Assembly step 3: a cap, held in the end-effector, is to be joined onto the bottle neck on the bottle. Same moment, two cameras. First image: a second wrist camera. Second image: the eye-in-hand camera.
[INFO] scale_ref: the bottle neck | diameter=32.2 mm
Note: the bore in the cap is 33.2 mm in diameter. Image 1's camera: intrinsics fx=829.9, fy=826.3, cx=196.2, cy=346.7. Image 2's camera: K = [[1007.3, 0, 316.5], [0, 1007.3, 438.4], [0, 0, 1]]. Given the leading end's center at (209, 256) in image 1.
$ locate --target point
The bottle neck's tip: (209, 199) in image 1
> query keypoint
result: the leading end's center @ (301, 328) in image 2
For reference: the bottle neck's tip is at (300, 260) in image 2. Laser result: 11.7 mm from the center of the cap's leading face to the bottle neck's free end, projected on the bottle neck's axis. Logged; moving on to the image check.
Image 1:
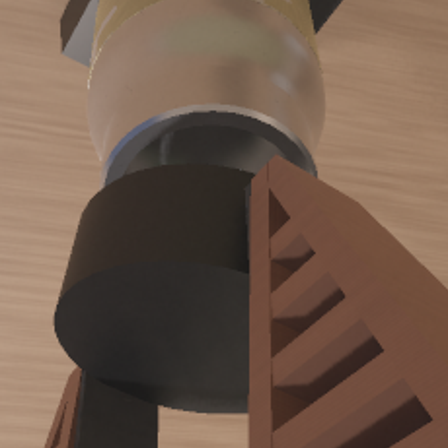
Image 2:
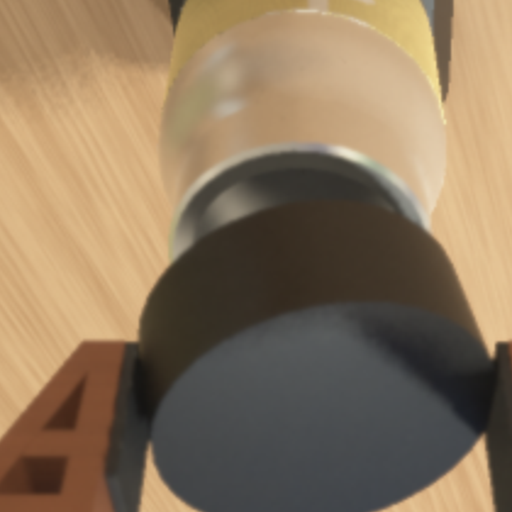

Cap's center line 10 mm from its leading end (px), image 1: (200, 316)
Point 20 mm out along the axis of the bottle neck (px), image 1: (212, 300)
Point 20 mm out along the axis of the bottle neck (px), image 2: (298, 380)
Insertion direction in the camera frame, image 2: [0.00, -0.76, 0.65]
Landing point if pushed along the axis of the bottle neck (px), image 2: (302, 261)
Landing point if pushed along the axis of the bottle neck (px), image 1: (207, 200)

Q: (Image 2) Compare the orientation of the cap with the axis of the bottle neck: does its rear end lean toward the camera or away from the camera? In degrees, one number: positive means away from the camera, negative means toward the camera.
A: 2

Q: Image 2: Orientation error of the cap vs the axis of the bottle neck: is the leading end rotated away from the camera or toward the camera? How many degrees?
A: Toward, 2°

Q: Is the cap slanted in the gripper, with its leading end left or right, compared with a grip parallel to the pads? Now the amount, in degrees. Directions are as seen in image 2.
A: Left, 11°

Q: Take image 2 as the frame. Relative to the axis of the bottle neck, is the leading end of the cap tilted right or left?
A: Left

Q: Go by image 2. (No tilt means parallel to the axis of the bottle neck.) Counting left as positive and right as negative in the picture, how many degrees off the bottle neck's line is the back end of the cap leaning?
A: -11°

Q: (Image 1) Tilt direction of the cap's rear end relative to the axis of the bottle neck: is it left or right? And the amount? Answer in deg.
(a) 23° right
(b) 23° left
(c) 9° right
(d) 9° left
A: d

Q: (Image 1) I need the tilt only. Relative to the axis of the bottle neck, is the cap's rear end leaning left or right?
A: Left

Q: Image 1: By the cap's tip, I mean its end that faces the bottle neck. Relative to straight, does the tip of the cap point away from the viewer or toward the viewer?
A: toward

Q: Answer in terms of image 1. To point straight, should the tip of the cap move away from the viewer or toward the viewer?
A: away

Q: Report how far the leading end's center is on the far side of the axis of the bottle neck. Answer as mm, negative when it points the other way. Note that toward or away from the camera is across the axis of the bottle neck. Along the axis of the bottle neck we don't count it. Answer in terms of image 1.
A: 0
